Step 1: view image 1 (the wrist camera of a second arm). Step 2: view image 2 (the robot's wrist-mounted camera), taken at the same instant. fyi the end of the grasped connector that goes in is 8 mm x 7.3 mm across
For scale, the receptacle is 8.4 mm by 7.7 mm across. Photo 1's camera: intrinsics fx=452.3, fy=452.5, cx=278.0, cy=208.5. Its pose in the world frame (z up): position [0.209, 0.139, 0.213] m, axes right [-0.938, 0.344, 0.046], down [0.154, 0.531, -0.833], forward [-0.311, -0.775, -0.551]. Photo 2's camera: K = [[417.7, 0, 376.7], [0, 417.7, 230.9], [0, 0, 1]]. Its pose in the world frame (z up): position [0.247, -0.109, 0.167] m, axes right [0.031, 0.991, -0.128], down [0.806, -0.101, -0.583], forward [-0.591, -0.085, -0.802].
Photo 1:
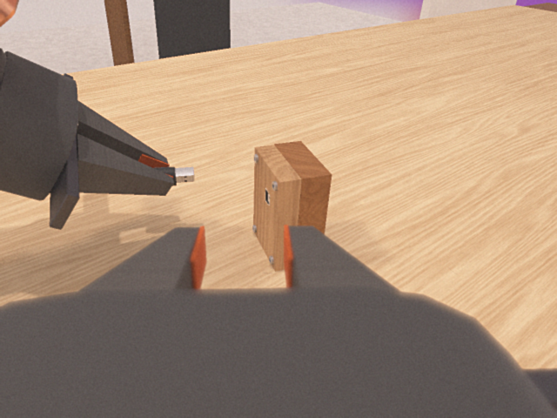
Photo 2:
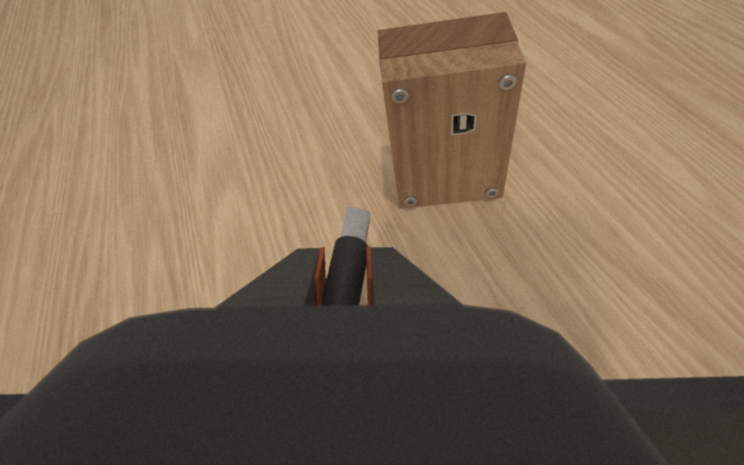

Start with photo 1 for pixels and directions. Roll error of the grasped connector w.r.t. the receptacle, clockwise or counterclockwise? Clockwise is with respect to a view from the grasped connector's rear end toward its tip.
clockwise

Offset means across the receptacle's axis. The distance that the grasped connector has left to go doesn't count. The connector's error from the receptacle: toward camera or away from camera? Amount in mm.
Away from camera, 33 mm.

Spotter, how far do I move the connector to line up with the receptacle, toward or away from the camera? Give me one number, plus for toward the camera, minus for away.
+33 mm

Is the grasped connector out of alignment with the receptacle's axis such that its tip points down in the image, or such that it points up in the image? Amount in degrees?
down, 4°

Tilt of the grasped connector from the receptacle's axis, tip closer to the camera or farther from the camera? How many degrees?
closer, 10°

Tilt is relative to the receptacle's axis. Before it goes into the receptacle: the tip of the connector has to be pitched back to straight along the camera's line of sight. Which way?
Away from the lens
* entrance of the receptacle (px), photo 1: (267, 197)
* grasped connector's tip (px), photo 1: (194, 174)
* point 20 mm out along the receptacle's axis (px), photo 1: (236, 202)
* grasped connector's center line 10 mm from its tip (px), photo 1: (178, 176)
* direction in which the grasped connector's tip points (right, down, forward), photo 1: [0.99, -0.08, 0.15]
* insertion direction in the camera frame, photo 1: [0.94, -0.15, 0.31]
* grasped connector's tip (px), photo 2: (358, 215)
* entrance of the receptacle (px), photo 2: (463, 123)
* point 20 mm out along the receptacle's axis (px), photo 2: (472, 162)
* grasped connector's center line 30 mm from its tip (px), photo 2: (341, 301)
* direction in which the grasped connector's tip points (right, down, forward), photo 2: [0.14, -0.83, 0.54]
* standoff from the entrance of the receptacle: 38 mm
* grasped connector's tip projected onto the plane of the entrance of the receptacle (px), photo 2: (358, 135)
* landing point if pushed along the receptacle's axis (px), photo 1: (249, 167)
